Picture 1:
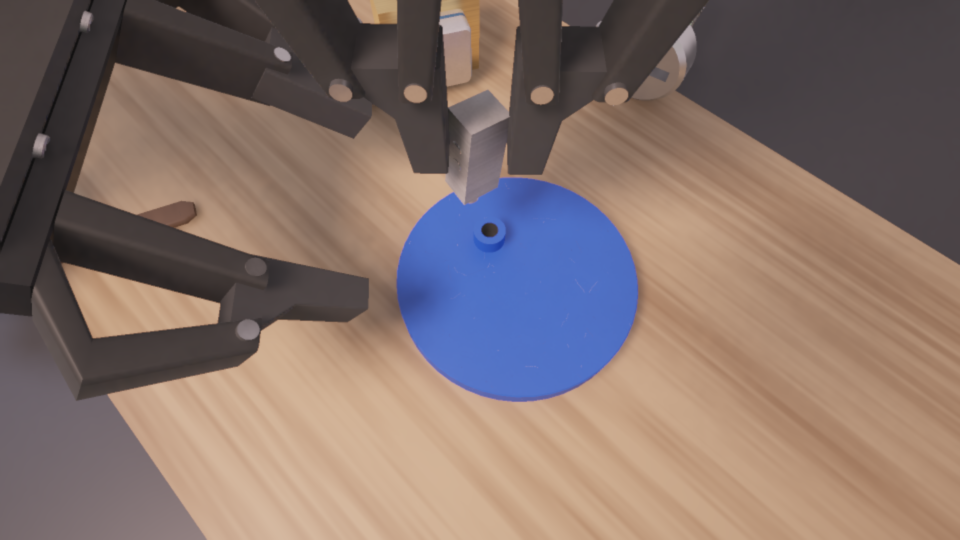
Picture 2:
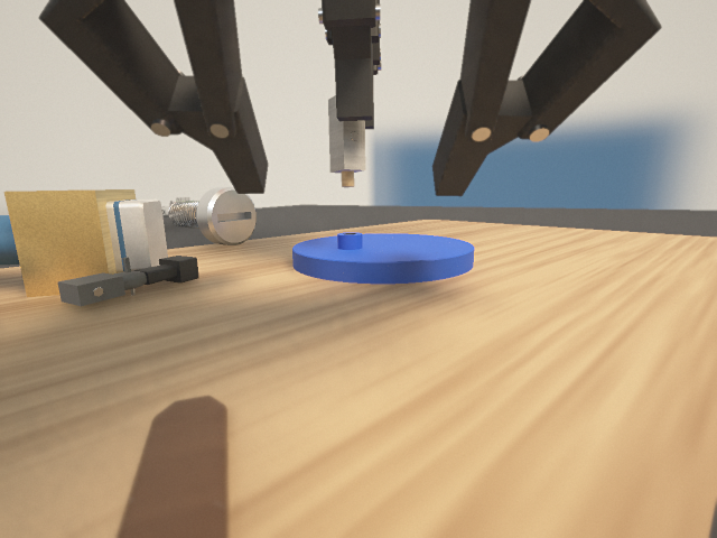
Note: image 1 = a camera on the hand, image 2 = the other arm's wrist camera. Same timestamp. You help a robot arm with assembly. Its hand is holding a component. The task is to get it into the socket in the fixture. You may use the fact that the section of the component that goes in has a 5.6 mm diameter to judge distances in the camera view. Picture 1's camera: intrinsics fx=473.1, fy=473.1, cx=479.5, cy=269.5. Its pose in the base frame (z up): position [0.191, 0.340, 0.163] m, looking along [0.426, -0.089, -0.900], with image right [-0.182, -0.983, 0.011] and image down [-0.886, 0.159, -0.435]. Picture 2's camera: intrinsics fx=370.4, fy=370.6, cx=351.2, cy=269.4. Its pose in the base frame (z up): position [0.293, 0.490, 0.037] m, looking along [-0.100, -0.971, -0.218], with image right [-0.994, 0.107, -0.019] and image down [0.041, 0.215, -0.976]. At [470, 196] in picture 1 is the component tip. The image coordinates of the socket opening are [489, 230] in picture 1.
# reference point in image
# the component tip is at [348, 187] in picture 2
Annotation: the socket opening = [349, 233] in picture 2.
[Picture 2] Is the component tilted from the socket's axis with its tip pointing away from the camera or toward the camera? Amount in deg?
Toward, 4°

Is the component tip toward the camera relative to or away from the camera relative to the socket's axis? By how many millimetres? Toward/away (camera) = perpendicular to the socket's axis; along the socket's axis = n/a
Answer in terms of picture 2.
Toward, 6.9 mm

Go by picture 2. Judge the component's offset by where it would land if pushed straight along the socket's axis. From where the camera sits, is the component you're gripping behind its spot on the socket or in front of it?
In front
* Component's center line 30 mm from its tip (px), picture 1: [477, 130]
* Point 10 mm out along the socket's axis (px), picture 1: [490, 215]
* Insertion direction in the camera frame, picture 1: [-0.01, 0.44, 0.90]
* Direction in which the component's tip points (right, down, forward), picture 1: [-0.09, 0.44, 0.89]
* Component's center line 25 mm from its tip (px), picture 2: [346, 126]
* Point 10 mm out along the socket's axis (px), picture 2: [349, 212]
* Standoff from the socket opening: 21.3 mm
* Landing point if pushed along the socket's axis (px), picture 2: [349, 235]
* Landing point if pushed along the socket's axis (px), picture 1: [470, 230]
